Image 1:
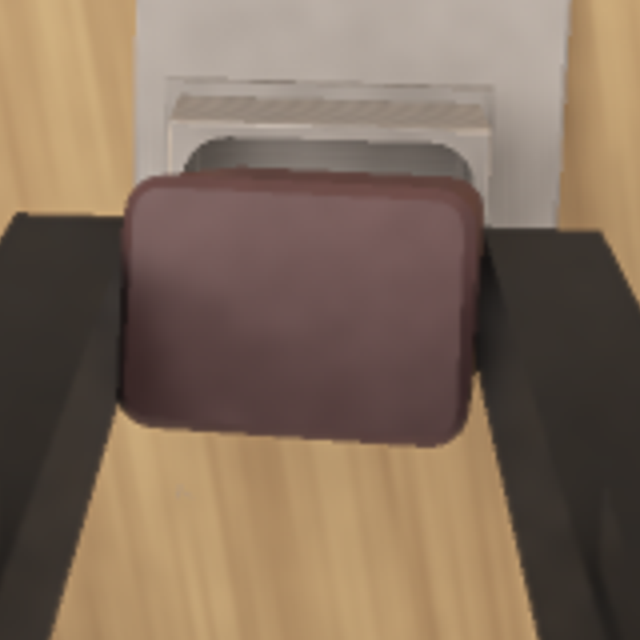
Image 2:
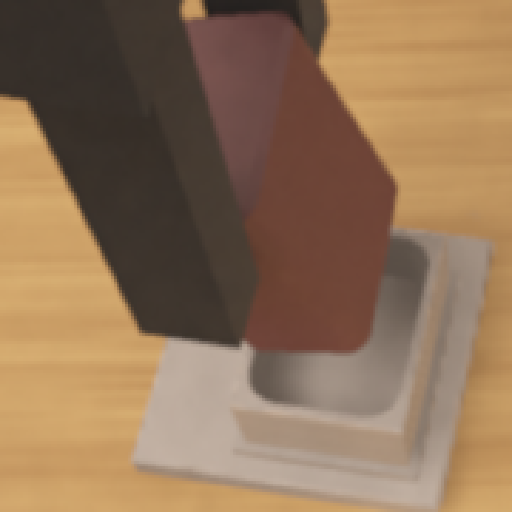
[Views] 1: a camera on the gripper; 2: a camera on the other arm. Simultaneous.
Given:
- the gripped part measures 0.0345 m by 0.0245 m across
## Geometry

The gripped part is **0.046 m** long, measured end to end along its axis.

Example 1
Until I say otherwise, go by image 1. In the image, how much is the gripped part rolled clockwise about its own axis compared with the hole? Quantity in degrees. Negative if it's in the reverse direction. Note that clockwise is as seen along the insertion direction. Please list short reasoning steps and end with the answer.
Across its leading end, its midline runs from [338, 360] to [346, 181]
Matched to the hole, that would run from [338, 360] to [346, 181]
So it's rolled about 0°
=> 0
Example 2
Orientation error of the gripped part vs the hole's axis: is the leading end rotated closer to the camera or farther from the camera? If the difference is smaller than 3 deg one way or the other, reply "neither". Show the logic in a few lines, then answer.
Leading end at [342, 270]
30 mm back along its center line: [313, 293]
If it were straight, that would be at [345, 365]
The difference has a component of 68.3 px closer to the camera
At about 8.96 px/mm, that's 68.3 / 8.96 = 7.6 mm
Its tail end leans asin(7.6 / 30) = 15° that way, so its leading end points farther from the camera
=> Farther
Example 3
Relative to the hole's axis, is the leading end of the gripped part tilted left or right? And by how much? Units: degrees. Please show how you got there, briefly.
Leading end at [342, 270]
30 mm back along its center line: [313, 293]
If it were straight, that would be at [345, 365]
The difference has a component of 31.3 px left
At about 9.44 px/mm, that's 31.3 / 9.44 = 3.3 mm
Its tail end leans asin(3.3 / 30) = 6° that way, so its leading end points right
=> 6 deg right
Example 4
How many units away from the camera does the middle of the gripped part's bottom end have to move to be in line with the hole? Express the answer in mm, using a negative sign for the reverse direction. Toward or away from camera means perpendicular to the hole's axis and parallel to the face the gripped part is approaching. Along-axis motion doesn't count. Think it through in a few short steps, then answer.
Image 1: leading end at [342, 270], hole at [326, 244]
Image 2: leading end at [323, 265], hole at [340, 318]
Let g be the gap along the axis, d the offset away from image 1's camera, and s the offset to the right in image 1
s ≈ 2.0 mm
In image 1 it looks 3.2 mm out along the axis: 0.32 g + 0.95 d - 0.01 s = 3.2
In image 2 it looks 9.6 mm out along the axis: 0.52 g - 0.3 d + 0.8 s = 9.6
Solving: g = 14.5 mm, d = -1.5 mm
=> 1.5
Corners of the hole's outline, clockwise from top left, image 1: [182, 135], [476, 144], [466, 351], [179, 342]
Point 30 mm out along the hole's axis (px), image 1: [326, 328]
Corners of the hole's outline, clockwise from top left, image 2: [288, 221], [434, 241], [394, 421], [241, 398]
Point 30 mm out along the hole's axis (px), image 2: [318, 223]
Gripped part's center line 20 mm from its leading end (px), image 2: [275, 207]
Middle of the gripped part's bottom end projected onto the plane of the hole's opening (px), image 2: [334, 308]
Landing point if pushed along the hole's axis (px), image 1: [341, 233]
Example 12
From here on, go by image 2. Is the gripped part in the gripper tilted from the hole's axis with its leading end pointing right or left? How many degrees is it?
16 deg right
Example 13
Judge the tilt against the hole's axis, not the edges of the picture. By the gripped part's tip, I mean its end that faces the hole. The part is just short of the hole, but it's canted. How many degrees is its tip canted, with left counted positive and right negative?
-16°
